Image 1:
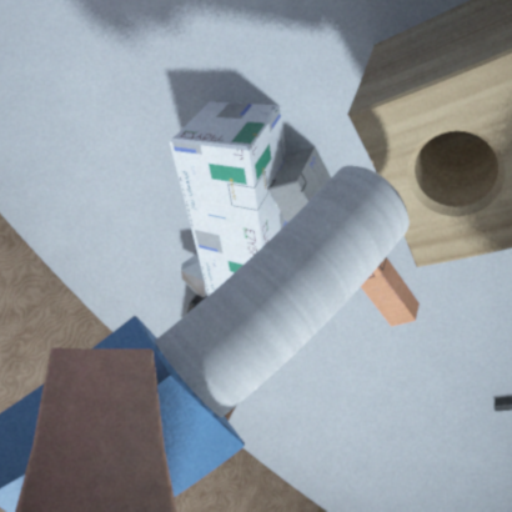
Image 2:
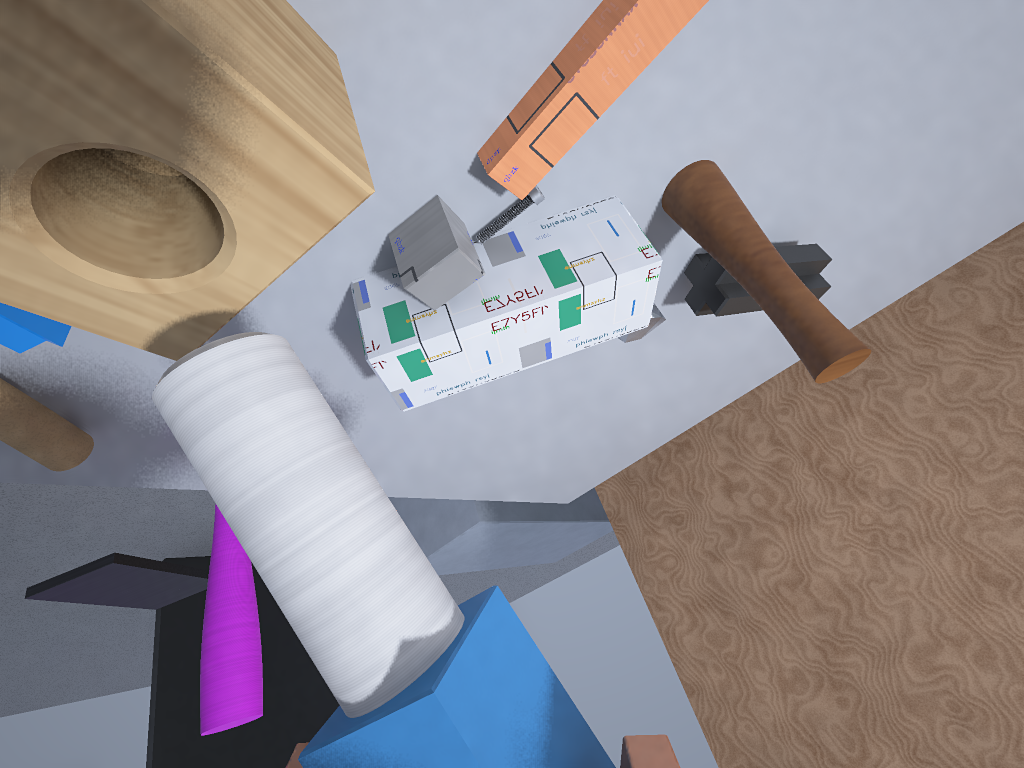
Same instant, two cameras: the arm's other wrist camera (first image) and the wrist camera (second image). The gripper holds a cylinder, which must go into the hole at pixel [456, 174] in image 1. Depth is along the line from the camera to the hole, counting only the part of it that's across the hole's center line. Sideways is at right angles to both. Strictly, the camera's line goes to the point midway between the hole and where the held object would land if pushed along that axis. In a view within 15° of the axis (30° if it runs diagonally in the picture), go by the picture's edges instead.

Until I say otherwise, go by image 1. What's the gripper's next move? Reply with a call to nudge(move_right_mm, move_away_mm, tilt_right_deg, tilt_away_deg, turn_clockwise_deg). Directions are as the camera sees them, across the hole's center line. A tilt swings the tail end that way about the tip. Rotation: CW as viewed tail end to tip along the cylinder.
nudge(22.3, -1.2, 25, -17, 0)
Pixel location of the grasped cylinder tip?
[375, 197]
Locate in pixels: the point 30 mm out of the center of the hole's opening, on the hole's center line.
[450, 250]
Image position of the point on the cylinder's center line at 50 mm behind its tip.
[242, 333]
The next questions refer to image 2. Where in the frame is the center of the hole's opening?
[135, 228]
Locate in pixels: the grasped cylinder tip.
[220, 363]
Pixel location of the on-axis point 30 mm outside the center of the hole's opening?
[115, 366]
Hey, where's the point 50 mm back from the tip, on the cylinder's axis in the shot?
[358, 582]
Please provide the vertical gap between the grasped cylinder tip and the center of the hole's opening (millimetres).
14.0 mm
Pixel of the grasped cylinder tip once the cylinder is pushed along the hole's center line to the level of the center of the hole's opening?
[220, 311]
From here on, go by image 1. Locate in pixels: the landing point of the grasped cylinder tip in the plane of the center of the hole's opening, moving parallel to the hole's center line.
[383, 167]
